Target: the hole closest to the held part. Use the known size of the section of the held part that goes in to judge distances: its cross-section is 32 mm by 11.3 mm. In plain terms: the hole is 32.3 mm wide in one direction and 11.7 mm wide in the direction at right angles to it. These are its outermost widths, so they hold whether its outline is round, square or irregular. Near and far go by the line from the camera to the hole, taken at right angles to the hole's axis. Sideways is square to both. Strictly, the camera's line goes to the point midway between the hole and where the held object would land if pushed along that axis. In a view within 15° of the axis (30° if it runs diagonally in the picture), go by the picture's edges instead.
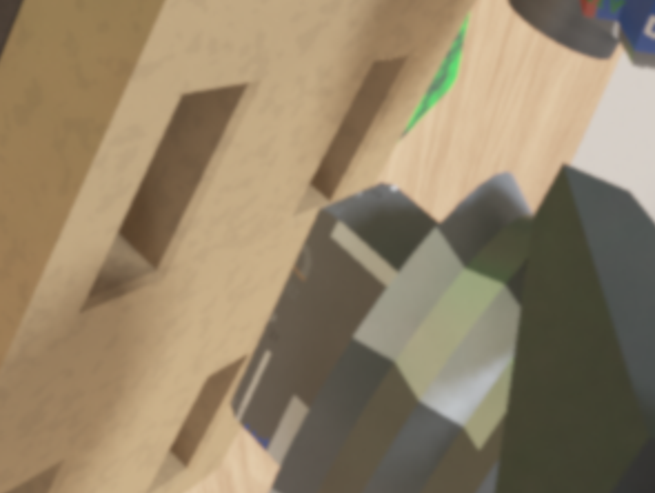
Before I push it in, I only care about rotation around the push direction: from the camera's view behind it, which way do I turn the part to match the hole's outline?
Clockwise
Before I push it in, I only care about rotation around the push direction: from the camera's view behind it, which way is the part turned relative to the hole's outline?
Counterclockwise
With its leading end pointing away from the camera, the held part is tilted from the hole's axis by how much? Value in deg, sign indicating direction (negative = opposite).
2
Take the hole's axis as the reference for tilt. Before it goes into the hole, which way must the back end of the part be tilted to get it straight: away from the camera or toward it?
The back end must be tilted 2° away from the camera.
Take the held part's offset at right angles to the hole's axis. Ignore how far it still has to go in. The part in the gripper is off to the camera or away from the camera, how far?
To the camera, 2.1 mm.
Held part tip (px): (305, 292)
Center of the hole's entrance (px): (172, 194)
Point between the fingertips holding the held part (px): (453, 420)
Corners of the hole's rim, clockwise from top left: (185, 99), (253, 86), (161, 275), (88, 304)
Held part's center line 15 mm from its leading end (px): (393, 376)
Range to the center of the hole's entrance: 12.6 cm
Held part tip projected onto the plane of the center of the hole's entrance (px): (179, 177)
